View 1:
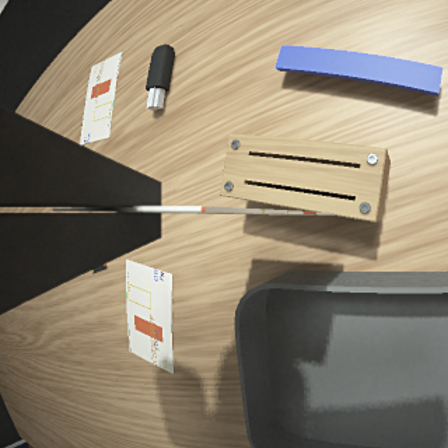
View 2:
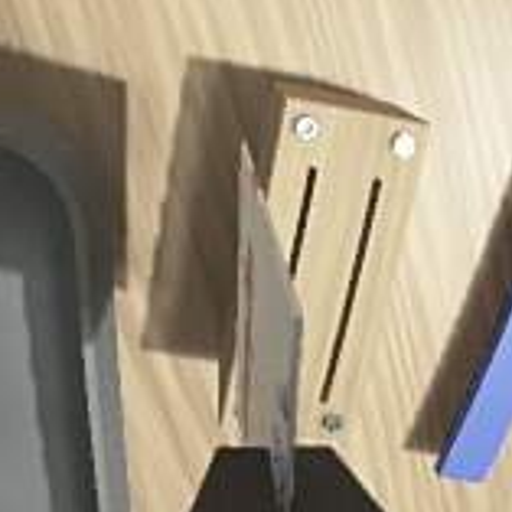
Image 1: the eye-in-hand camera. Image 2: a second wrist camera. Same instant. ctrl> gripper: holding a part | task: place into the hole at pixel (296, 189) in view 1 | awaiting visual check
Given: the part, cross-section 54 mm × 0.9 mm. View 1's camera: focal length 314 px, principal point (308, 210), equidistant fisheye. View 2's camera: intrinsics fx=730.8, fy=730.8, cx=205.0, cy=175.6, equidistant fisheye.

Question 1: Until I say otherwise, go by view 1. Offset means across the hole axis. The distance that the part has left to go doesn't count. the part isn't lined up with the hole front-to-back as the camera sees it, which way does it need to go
forward, toward the camera
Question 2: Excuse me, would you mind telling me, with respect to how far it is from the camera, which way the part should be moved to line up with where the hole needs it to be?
Nearer the camera
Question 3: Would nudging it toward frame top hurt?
No
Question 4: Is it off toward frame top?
No
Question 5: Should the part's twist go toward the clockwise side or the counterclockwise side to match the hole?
clockwise
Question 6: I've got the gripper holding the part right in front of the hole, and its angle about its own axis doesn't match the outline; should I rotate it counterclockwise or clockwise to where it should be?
Rotate it 9° clockwise.
